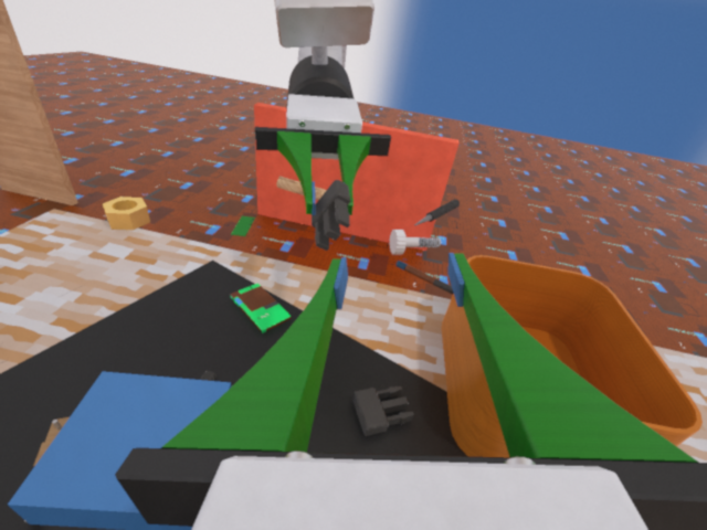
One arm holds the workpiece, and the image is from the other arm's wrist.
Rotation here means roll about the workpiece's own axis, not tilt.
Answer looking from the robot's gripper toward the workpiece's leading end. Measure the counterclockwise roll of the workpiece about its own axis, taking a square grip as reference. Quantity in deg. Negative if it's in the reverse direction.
31
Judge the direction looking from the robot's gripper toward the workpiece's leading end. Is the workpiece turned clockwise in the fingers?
No
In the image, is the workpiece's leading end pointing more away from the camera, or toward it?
Toward
